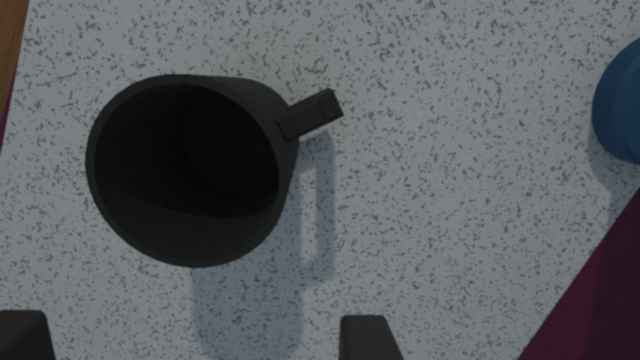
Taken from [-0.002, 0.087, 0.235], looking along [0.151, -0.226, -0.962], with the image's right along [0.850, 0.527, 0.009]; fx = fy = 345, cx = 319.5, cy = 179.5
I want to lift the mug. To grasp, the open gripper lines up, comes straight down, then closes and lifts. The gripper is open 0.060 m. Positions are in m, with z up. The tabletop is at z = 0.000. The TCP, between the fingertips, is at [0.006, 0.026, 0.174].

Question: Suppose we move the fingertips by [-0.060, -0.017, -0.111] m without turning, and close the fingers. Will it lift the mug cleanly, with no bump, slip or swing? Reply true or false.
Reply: true

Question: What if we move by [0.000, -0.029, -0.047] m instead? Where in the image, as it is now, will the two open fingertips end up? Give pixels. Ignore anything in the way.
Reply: [122, 310] and [287, 312]

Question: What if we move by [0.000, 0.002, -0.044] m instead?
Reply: [152, 250] and [332, 253]
